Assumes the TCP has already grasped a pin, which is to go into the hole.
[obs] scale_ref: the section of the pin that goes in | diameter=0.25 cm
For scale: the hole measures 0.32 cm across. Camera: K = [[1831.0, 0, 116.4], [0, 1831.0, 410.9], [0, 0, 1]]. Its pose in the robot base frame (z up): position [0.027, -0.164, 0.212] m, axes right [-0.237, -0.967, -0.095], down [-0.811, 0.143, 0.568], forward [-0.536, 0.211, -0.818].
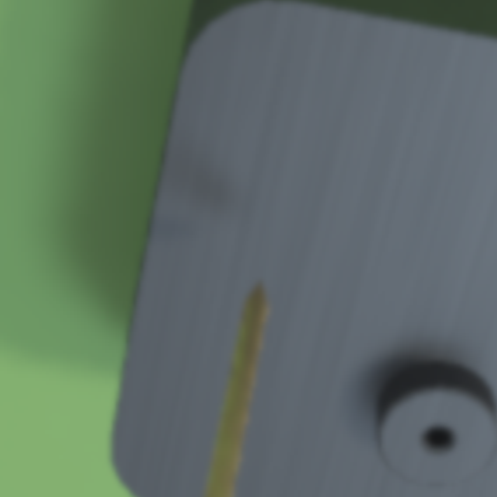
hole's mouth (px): [438, 439]
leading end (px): [260, 282]
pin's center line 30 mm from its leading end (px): [222, 475]
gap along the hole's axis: 3.0 mm
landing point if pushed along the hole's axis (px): [261, 267]
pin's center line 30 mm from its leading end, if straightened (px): [250, 447]

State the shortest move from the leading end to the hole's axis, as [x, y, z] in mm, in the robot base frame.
[-25.7, -15.3, 0.0]

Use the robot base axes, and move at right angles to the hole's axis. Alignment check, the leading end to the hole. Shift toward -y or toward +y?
-y

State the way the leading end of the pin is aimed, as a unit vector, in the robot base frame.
[0.10, -0.11, -0.99]

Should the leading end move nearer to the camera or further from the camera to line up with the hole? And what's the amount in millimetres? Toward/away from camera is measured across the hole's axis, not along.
further, 23.1 mm

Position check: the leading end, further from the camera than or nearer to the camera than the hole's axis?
nearer

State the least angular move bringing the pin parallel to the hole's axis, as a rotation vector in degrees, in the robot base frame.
[6, 6, 0]

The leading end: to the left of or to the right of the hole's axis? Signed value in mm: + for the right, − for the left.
-19.0

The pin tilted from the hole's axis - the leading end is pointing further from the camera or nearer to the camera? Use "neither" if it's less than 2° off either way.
nearer

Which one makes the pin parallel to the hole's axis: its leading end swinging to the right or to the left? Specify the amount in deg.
left, 5°

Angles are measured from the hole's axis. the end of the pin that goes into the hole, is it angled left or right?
right
